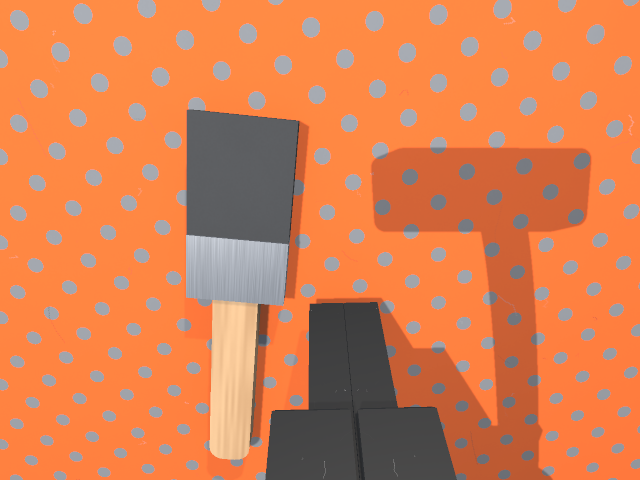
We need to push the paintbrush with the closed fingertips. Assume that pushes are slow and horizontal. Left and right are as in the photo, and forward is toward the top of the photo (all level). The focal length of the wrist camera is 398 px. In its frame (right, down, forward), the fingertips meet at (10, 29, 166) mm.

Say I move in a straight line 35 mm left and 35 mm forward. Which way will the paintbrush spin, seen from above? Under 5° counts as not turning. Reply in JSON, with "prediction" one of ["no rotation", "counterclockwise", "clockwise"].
{"prediction": "counterclockwise"}

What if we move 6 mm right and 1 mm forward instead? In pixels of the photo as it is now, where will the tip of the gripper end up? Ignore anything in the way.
(357, 307)

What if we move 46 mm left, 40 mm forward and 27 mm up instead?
(209, 238)

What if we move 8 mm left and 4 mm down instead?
(323, 306)

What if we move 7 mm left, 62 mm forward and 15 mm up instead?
(329, 166)
